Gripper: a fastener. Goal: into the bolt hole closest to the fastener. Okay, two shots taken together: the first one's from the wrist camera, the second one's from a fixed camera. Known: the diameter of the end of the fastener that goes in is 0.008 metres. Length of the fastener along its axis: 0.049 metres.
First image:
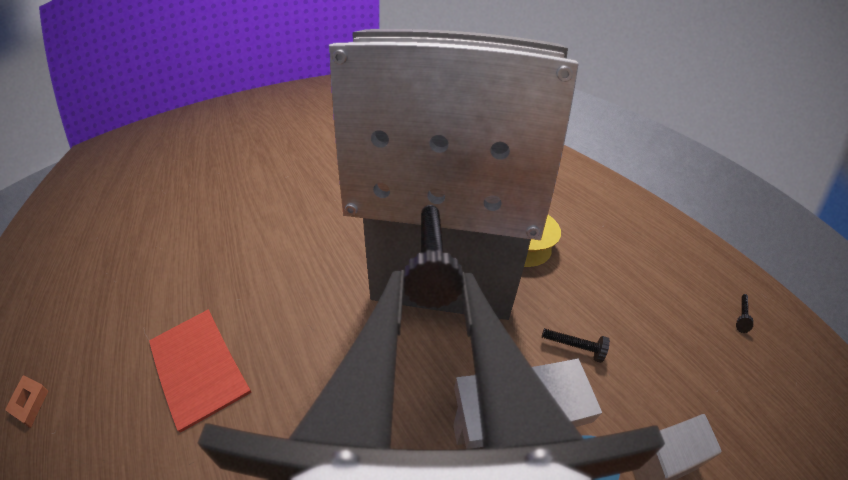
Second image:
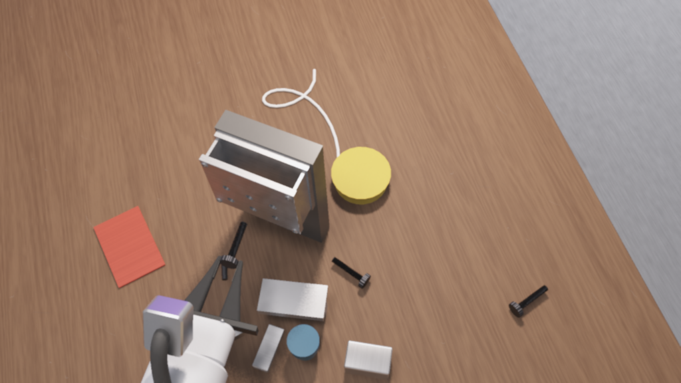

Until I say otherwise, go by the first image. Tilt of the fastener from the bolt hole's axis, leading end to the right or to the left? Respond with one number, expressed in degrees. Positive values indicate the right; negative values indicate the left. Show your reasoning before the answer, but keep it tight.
Leading end at (430, 212)
30 mm back along its center line: (432, 251)
If it were straight, that would be at (417, 256)
The difference has a component of 12.8 px to the right
At about 2.81 px/mm, that's 12.8 / 2.81 = 4.6 mm
Its rear end leans asin(4.6 / 30) = 9° that way, so its leading end points to the left
Answer: -9
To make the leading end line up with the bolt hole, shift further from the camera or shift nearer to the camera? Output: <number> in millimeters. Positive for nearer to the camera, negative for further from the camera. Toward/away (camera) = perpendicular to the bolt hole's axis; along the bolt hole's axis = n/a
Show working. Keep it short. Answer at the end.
The first image: leading end at (430, 212), bolt hole at (436, 196)
The second image: leading end at (243, 223), bolt hole at (253, 208)
Let g be the gap along the axis, d the offset away from the first image's camera, and s the offset to the right in the first image
s ≈ -0.5 mm
In the first image it looks 7.4 mm out along the axis: 0.51 g + 0.86 d = 7.4
In the second image it looks 17.8 mm out along the axis: 0.94 g + 0.33 d - 0.05 s = 17.8
Solving: g = 20.1 mm, d = -3.3 mm
Answer: -3.3
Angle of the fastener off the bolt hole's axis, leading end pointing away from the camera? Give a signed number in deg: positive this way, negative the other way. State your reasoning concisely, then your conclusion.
Leading end at (430, 212)
30 mm back along its center line: (432, 251)
If it were straight, that would be at (417, 256)
The difference has a component of 8.3 px nearer to the camera
At about 2.16 px/mm, that's 8.3 / 2.16 = 3.8 mm
Its rear end leans asin(3.8 / 30) = 7° that way, so its leading end points further from the camera
Answer: 7
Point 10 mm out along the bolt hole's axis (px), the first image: (433, 207)
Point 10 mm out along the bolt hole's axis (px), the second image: (248, 216)
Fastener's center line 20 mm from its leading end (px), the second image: (237, 239)
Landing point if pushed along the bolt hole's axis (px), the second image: (252, 207)
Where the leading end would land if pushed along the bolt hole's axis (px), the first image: (436, 190)
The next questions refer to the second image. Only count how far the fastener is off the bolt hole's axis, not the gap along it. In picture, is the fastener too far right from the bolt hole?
No
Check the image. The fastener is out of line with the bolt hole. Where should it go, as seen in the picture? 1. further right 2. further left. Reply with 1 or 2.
1
